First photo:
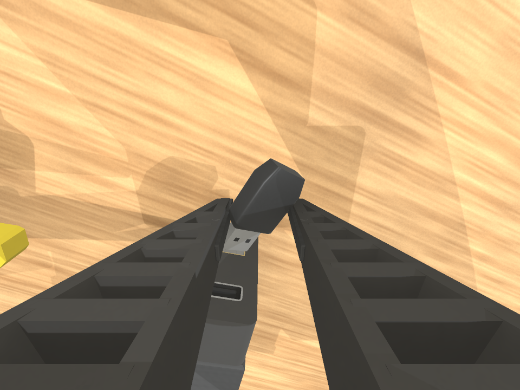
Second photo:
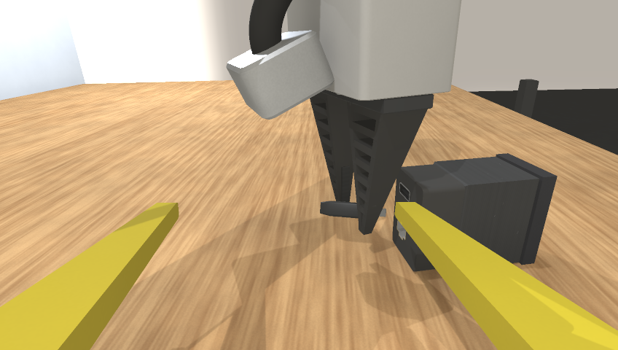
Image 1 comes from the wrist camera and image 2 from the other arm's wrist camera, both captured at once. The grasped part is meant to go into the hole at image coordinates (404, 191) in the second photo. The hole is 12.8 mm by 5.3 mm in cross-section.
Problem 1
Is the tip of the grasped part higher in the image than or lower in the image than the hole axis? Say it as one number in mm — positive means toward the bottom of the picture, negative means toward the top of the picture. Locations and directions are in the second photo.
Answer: +10.8

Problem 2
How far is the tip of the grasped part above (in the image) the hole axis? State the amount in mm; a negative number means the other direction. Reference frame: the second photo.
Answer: -10.8

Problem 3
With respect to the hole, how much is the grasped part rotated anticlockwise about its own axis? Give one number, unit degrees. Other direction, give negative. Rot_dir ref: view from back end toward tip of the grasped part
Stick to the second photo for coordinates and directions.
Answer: +29.0

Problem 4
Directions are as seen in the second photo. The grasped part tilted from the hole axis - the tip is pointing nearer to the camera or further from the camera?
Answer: Nearer

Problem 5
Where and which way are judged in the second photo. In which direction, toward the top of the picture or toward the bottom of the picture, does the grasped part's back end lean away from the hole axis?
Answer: Up

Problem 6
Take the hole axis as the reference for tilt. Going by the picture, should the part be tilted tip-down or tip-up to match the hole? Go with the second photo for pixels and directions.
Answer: tip-up

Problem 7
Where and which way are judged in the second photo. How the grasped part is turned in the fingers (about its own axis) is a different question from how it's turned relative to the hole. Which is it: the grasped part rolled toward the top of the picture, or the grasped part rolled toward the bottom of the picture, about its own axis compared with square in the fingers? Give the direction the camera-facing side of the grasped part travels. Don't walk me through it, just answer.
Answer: Up

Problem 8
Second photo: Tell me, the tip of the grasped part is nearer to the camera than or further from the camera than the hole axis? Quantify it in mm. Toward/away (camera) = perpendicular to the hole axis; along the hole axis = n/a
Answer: Further, 6.2 mm

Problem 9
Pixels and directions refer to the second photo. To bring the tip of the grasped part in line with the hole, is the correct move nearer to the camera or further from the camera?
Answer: Nearer
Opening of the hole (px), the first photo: (223, 290)
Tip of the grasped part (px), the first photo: (232, 246)
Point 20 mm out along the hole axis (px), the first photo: (232, 244)
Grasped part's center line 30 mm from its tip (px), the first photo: (276, 185)
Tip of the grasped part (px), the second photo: (385, 212)
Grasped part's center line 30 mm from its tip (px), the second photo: (333, 208)
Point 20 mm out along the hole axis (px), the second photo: (369, 194)
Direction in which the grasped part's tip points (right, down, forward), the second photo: [0.98, 0.06, -0.21]
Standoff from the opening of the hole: 9.9 mm
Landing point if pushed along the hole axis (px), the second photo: (402, 211)
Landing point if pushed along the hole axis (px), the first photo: (228, 265)
